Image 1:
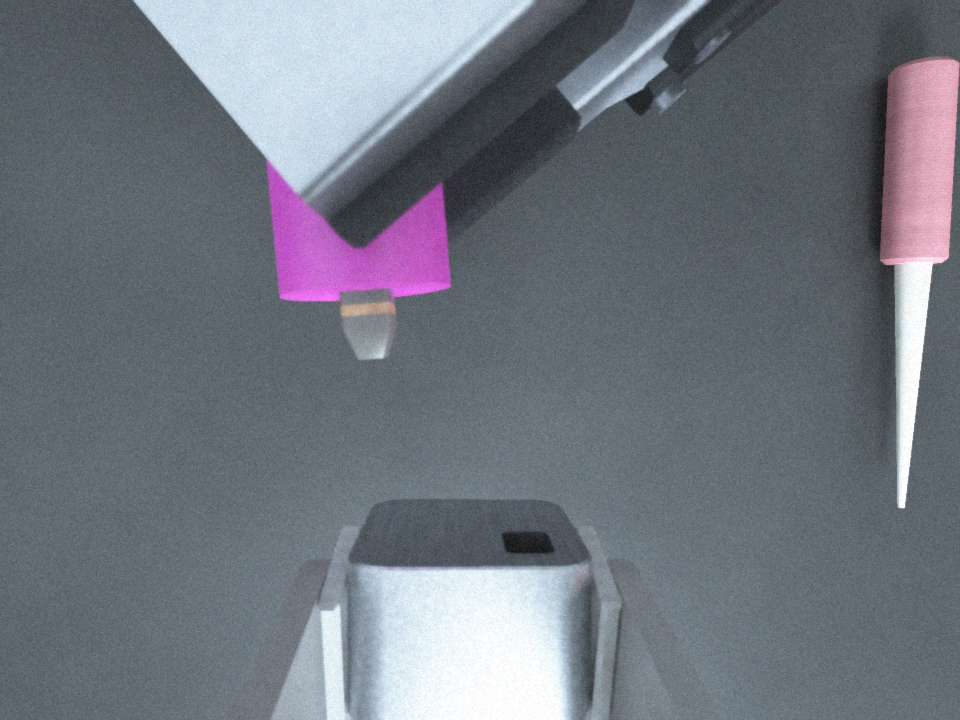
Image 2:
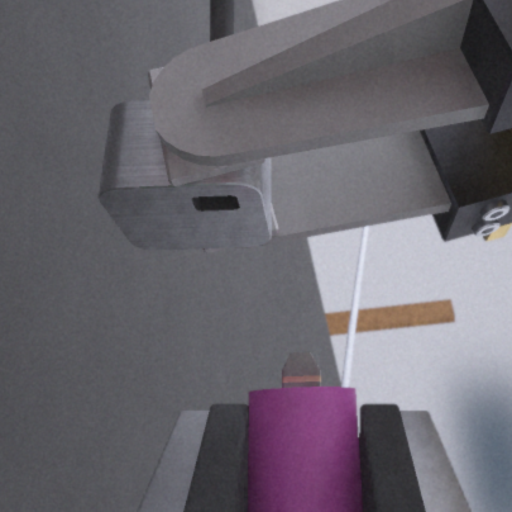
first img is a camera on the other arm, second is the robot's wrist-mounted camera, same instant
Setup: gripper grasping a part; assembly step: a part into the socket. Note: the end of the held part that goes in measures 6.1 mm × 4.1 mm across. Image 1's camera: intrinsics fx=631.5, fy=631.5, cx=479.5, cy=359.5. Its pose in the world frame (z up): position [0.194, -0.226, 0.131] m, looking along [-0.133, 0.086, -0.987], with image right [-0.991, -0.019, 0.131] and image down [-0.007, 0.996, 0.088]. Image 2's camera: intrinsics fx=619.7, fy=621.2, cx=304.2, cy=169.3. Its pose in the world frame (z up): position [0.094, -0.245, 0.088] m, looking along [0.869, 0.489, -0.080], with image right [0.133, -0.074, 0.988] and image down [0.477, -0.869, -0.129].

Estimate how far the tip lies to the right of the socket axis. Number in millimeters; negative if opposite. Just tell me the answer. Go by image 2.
14
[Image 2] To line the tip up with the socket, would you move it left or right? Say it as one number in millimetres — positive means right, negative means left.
-14
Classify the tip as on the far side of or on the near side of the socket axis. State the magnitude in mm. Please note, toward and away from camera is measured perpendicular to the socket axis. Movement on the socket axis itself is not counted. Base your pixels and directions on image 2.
far side, 14 mm
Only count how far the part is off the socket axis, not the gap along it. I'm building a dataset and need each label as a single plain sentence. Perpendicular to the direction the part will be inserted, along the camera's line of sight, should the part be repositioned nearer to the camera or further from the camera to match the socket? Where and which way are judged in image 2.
It should be repositioned nearer to the camera.
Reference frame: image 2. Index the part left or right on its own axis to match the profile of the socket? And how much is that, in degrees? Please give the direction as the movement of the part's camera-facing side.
right, 1°
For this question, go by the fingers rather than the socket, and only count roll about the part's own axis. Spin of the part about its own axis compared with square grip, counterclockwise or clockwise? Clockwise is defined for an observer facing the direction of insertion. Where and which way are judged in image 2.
counterclockwise
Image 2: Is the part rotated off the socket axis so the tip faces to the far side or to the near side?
near side
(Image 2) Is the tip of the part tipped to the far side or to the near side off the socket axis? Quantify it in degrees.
near side, 5°
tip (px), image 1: [373, 358]
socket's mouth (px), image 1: [527, 541]
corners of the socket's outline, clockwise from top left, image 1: [502, 532], [545, 532], [554, 552], [506, 552]
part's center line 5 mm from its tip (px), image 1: [368, 301]
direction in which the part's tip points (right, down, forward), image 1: [0.08, 1.00, 0.04]
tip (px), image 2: [301, 353]
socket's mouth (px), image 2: [216, 203]
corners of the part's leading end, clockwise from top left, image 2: [290, 352], [310, 351], [311, 353], [291, 354]
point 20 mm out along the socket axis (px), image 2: [210, 330]
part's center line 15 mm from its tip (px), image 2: [303, 454]
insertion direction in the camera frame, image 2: [-0.03, -0.87, 0.48]
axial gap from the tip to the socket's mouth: 20 mm
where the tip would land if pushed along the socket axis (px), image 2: [298, 237]
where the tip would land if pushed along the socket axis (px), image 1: [372, 587]
